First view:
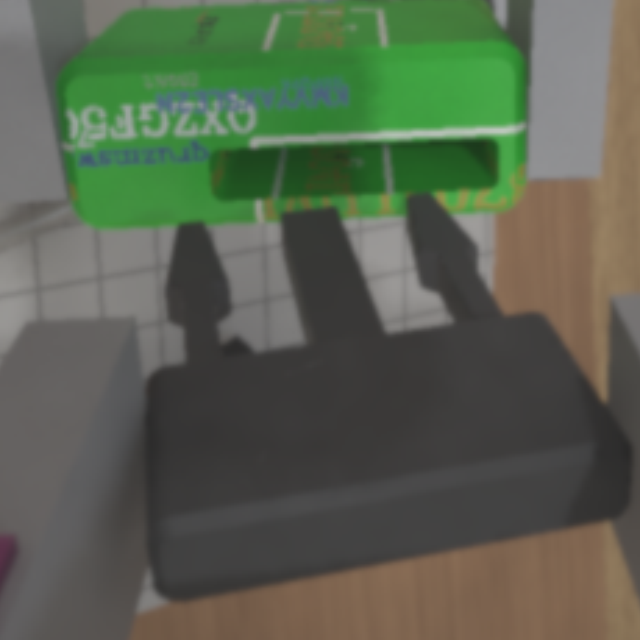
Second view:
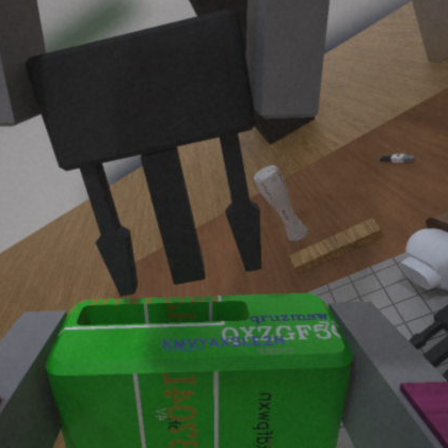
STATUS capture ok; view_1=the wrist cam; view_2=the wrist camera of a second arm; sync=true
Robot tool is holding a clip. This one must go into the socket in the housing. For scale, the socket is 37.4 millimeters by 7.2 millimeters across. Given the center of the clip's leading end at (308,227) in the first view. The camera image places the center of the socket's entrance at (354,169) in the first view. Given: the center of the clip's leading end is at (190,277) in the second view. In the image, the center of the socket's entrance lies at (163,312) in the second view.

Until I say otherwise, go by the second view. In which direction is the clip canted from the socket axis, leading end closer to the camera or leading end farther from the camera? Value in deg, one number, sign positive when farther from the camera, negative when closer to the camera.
-5.8
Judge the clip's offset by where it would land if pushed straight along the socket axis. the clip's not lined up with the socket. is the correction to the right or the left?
to the left
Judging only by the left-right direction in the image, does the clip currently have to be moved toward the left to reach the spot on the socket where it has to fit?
Yes
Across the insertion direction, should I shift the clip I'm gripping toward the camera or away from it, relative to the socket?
I should shift it toward the camera.
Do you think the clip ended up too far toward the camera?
No
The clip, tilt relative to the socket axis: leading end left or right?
right
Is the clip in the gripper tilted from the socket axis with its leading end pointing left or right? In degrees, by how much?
10.3° right
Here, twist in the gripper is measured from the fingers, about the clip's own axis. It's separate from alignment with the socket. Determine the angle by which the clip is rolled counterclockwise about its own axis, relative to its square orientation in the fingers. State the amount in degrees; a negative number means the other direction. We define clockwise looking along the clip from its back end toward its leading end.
-0.5
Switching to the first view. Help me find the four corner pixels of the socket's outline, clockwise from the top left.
(207,149), (499,136), (499,189), (212,202)
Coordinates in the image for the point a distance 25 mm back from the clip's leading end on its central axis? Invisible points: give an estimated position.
(345,341)
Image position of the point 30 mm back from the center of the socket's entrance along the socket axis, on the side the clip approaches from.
(356,274)
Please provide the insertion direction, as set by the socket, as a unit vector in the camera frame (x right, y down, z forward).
[-0.02, -0.30, 0.95]
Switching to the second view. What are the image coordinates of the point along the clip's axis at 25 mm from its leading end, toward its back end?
(163,171)
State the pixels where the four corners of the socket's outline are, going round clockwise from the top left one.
(83,305), (246,300), (250,320), (74,325)
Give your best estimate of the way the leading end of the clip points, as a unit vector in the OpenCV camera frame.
[0.21, 0.92, 0.33]
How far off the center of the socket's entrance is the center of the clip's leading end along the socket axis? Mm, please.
5.6 mm
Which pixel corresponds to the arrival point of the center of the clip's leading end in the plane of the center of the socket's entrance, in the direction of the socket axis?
(190,297)
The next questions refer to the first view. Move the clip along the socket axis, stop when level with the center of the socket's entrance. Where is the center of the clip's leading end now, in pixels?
(310,210)
